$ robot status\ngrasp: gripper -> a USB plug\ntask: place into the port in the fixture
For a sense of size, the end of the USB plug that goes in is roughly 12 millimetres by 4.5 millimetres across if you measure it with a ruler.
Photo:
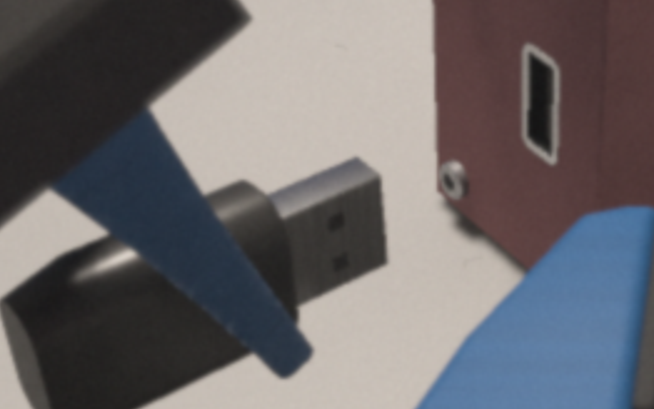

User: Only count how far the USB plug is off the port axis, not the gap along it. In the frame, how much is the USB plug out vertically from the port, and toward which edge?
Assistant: 4.2 mm, toward the bottom edge
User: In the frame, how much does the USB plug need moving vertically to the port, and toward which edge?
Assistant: 4.2 mm, toward the top edge
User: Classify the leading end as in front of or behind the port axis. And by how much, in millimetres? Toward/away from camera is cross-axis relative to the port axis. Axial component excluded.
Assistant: In front, 4.4 mm
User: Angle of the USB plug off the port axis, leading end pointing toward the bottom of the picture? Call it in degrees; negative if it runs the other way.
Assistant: -2
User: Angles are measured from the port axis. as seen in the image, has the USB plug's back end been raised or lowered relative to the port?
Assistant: it's been lowered.
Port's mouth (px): x=540, y=104
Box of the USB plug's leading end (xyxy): [357, 154, 390, 264]
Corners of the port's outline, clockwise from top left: x=528, y=49, x=554, y=68, x=552, y=158, x=527, y=139
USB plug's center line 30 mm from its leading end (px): x=98, y=334
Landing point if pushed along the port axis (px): x=572, y=131
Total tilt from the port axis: 2°
